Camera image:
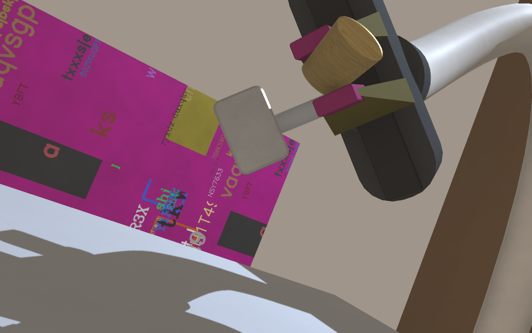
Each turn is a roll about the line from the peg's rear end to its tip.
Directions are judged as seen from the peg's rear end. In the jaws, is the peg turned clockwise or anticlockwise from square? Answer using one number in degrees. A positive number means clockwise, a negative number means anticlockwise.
26
